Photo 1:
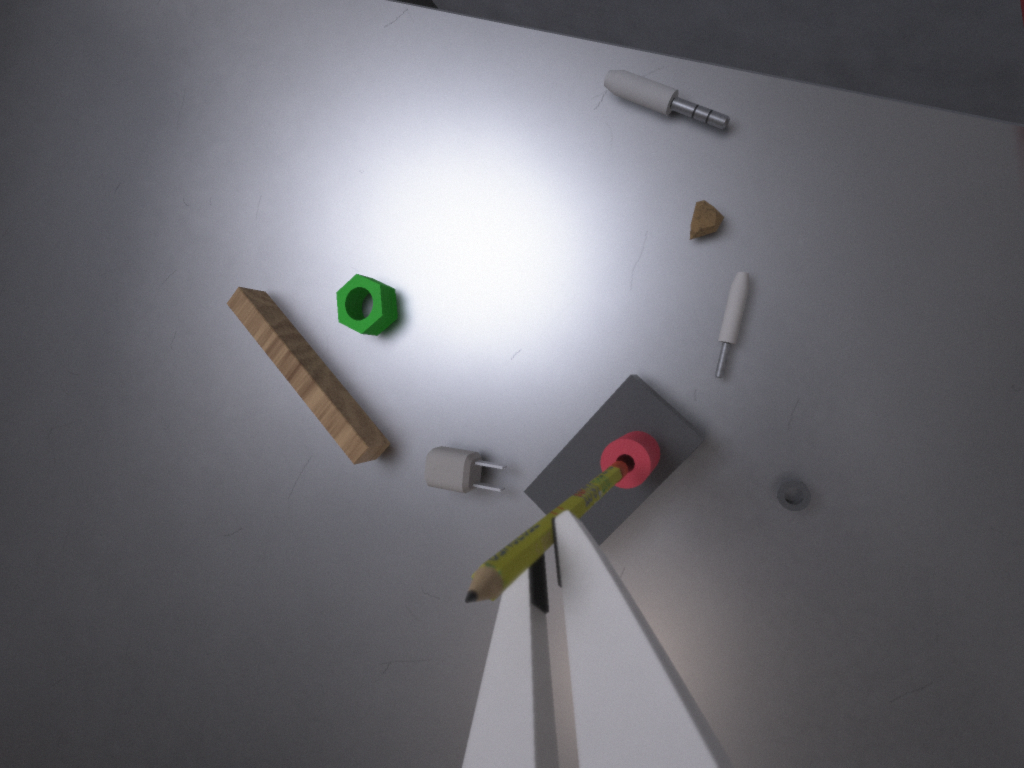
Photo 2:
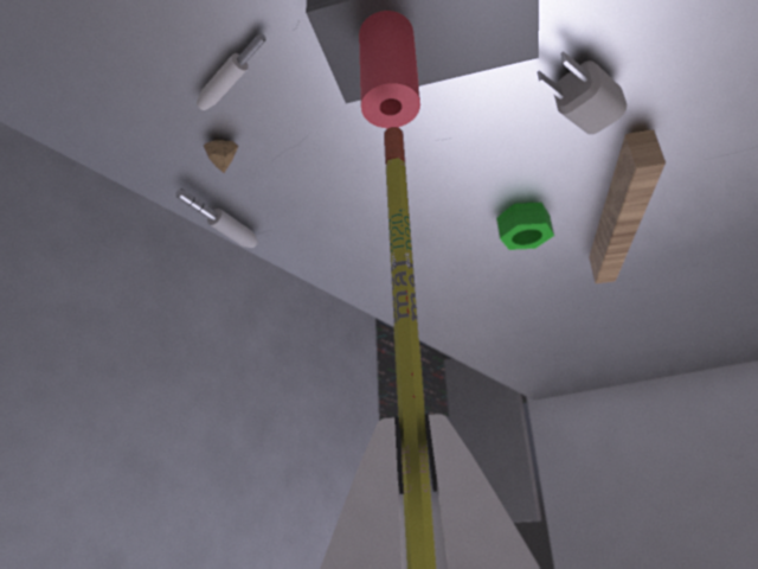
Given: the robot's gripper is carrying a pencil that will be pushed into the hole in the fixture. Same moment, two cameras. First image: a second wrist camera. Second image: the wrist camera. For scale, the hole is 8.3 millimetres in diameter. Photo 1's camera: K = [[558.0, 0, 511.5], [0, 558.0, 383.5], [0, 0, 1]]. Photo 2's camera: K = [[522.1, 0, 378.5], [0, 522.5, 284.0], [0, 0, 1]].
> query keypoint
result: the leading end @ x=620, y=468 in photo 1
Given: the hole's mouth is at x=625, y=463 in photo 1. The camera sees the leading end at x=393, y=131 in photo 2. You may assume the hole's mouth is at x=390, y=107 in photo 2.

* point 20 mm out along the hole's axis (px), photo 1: x=616, y=470
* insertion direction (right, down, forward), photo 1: [0.36, -0.01, 0.93]
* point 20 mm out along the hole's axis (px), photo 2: x=393, y=150
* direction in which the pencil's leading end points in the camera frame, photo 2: [-0.04, -0.89, 0.45]
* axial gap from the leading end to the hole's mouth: 12.0 mm
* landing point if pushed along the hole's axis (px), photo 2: x=391, y=106
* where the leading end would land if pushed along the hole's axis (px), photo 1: x=625, y=464
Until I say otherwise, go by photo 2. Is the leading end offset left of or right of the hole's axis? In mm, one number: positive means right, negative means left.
+0.3
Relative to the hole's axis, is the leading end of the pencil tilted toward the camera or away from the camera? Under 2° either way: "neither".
neither
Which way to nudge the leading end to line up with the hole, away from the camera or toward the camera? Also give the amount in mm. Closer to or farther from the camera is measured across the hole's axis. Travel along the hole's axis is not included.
away, 0.3 mm
